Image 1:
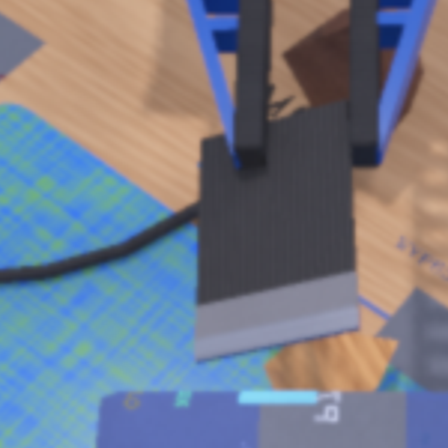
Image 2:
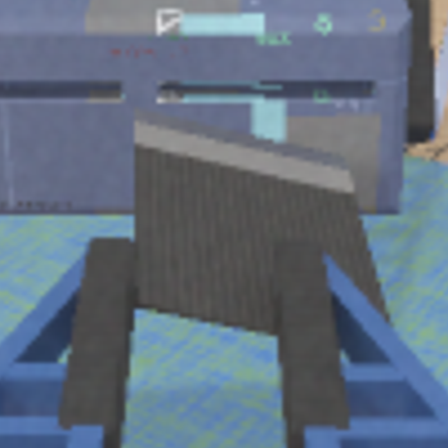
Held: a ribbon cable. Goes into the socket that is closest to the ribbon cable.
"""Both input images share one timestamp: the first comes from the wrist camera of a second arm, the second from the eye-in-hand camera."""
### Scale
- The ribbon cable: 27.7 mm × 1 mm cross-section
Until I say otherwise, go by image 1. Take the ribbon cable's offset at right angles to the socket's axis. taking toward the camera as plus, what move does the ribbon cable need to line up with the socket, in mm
+1.4 mm
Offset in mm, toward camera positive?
-1.4 mm
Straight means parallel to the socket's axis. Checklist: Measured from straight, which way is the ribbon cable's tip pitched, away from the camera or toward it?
The tip is pitched 6° toward the camera.
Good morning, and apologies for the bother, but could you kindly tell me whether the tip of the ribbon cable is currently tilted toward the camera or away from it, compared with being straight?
Toward
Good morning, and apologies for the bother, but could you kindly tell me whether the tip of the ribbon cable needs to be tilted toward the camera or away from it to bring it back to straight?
Away
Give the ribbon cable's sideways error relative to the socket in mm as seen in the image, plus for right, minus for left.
+3.8 mm
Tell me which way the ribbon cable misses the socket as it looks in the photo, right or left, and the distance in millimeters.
Right, 3.8 millimeters
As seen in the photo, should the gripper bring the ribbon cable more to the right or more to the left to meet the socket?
It should bring it more to the left.
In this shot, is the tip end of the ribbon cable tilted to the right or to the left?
It's tilted to the right.
